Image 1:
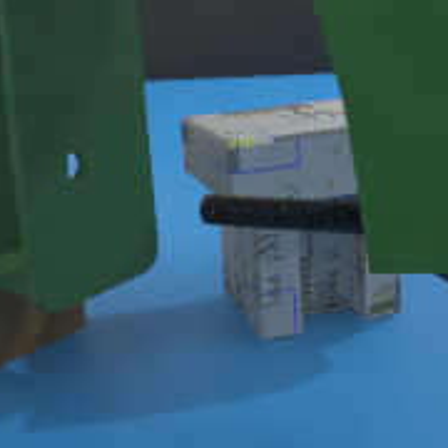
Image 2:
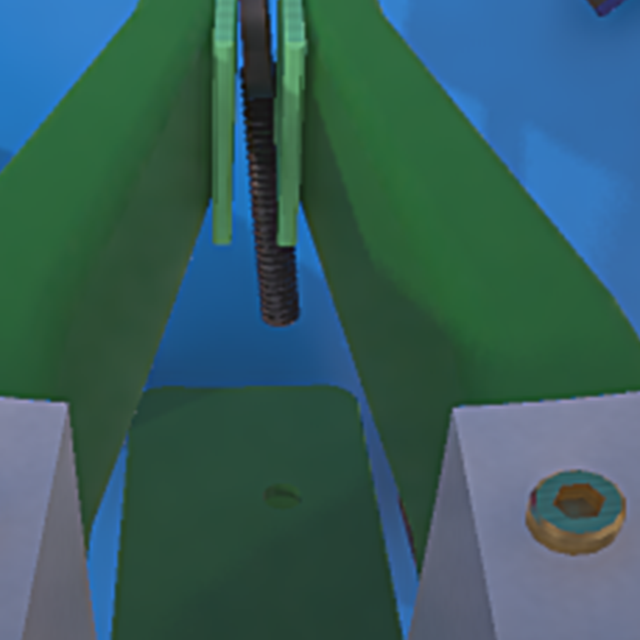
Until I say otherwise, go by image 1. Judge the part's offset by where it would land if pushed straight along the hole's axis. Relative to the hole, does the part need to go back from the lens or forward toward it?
Forward toward the lens, 2.1 mm.

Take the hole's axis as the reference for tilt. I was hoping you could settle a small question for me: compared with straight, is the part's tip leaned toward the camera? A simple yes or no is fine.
Yes

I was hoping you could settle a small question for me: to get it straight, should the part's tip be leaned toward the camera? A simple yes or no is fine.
No

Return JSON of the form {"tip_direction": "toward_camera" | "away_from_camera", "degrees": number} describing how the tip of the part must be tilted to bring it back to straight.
{"tip_direction": "away_from_camera", "degrees": 5}

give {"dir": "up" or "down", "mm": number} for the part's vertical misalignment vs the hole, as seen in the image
{"dir": "down", "mm": 4.9}

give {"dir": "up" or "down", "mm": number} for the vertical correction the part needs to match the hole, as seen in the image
{"dir": "up", "mm": 4.9}

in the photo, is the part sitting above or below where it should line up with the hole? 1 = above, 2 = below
2
